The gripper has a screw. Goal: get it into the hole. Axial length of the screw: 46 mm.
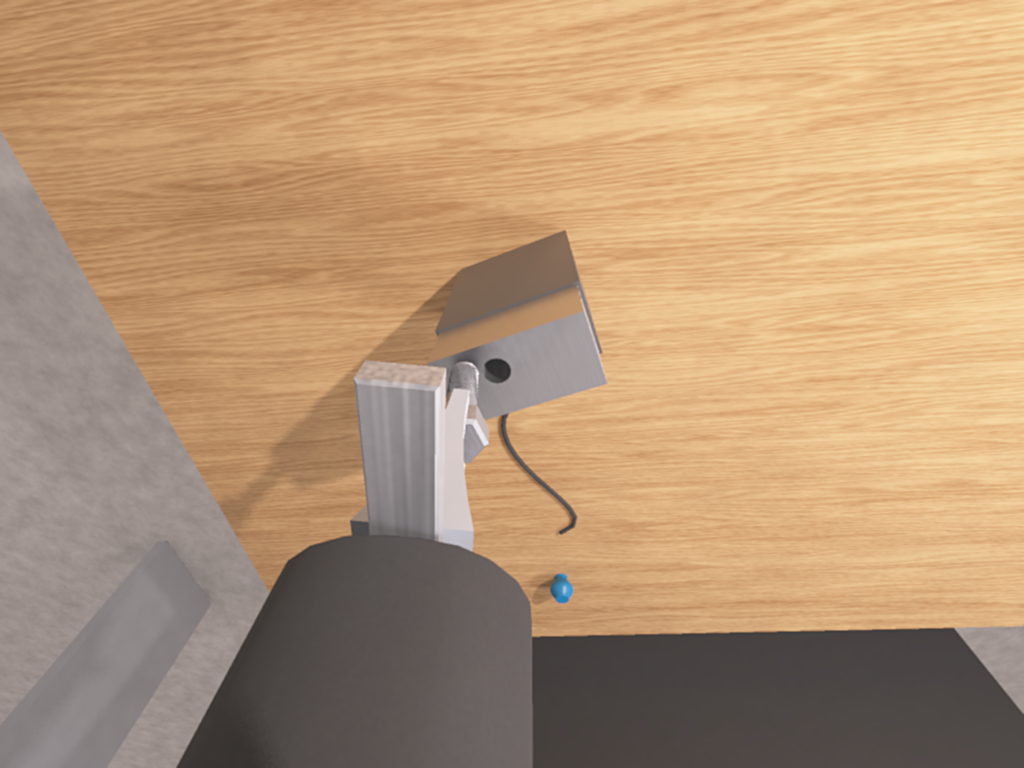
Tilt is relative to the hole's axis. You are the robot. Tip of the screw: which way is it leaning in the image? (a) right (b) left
b
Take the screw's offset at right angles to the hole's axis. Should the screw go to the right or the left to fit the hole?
It should go to the right.
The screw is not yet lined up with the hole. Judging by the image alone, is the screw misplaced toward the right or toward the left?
Toward the left
